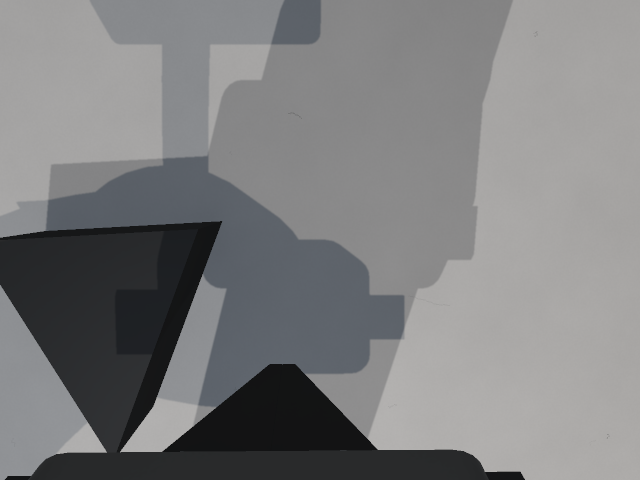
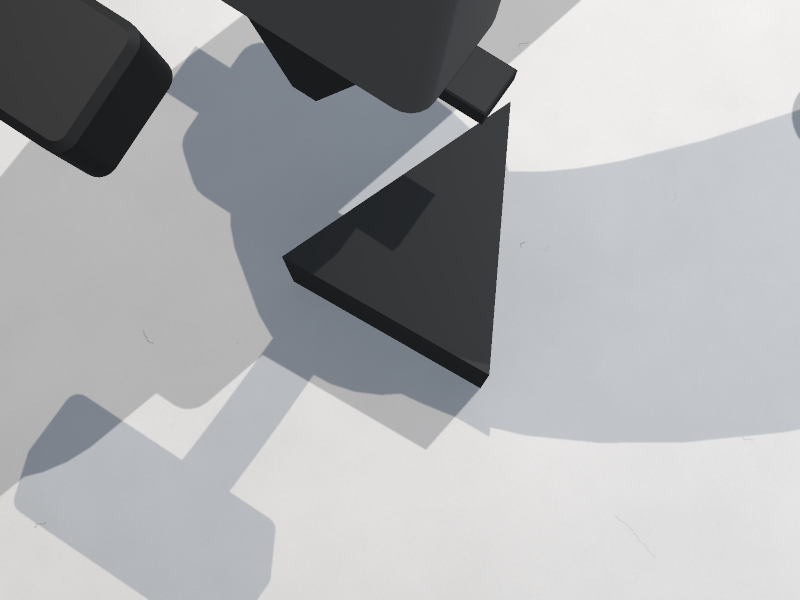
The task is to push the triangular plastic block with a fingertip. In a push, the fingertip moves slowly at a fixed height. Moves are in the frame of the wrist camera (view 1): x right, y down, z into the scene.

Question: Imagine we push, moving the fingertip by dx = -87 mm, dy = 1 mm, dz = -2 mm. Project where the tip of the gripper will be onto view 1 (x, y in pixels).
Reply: [33, 375]

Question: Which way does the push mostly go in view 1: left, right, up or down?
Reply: left

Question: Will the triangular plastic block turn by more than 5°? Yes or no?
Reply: Yes
